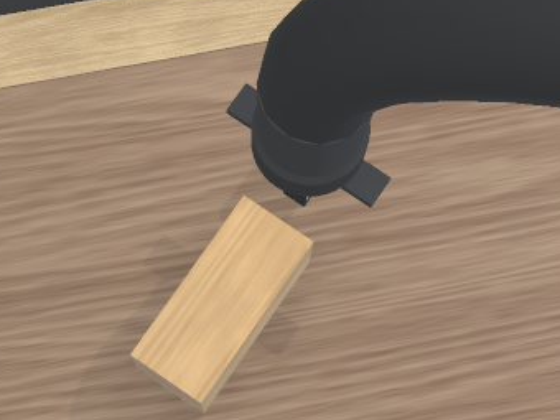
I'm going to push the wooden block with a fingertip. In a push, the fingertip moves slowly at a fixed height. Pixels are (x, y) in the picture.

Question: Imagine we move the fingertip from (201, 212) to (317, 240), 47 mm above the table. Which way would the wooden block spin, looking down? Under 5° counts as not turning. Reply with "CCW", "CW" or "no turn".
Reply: CW
